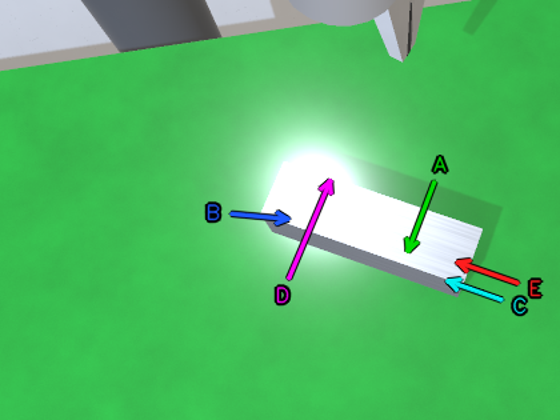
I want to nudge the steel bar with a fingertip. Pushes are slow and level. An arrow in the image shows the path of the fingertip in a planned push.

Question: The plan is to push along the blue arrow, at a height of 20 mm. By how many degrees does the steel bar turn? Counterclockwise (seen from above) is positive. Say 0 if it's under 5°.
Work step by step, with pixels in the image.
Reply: The push goes from (231, 213) to (287, 219).
In the image, it goes mostly right.
The center of mass is at (372, 230).
The push's line passes through the center of mass.
Pushing right, through the center of mass, slides it with almost no turn.
Answer: 0
